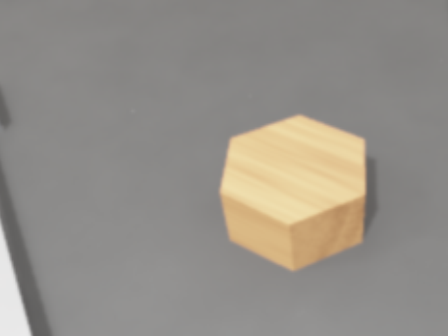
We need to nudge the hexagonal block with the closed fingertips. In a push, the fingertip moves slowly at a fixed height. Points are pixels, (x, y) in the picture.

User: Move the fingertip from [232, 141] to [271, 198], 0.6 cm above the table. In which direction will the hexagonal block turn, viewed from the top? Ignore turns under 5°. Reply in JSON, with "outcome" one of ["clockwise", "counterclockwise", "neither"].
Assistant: {"outcome": "counterclockwise"}

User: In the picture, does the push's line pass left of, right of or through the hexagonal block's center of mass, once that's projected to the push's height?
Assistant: Left of it

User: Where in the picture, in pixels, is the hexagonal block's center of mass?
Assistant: [296, 190]
